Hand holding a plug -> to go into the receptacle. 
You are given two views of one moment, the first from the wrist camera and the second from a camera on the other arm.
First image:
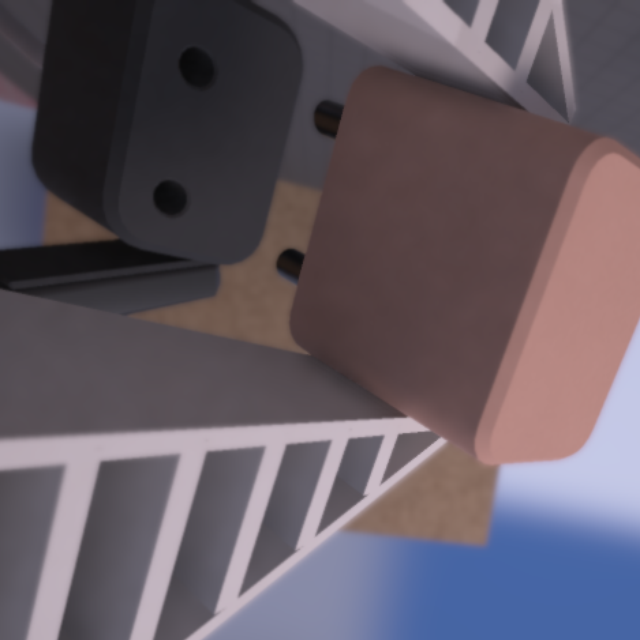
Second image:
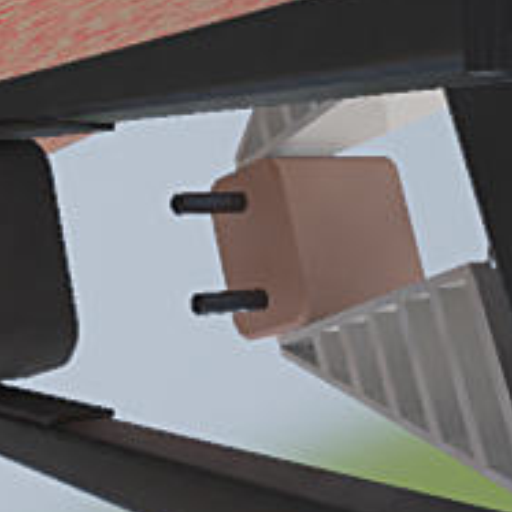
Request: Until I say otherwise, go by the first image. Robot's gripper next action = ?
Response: It's lined up and straight, so guide it straight in.

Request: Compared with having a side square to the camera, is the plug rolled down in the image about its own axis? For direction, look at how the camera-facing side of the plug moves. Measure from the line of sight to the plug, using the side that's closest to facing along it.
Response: yes

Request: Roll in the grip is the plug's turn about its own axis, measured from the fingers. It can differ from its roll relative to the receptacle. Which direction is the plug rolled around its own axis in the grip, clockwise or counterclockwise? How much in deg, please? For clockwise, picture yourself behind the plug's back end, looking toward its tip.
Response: 2° counterclockwise
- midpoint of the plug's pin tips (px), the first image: (306, 192)
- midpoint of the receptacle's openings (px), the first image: (184, 134)
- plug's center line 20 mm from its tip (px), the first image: (408, 240)
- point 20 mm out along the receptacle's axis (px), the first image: (262, 172)
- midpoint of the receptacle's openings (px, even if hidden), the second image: (45, 262)
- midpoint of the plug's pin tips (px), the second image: (185, 254)
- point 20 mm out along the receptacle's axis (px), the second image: (141, 256)
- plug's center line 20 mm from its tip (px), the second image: (269, 249)
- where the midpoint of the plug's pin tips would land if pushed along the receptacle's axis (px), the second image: (45, 261)
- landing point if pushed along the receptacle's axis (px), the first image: (185, 134)

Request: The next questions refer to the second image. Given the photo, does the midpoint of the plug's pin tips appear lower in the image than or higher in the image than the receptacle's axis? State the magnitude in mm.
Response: 0 mm
